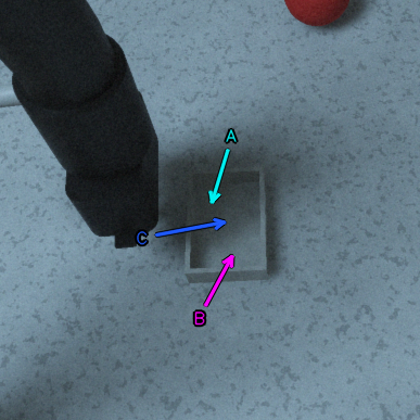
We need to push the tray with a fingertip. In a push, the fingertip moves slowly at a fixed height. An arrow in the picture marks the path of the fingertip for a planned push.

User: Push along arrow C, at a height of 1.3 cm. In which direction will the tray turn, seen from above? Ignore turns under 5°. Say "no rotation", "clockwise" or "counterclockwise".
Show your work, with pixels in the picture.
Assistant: The push goes from (156, 234) to (223, 222).
In the picture, it goes mostly right.
The center of mass is at (227, 225).
The push's line passes through the center of mass.
Pushing right, through the center of mass, slides it with almost no turn.
Answer: no rotation
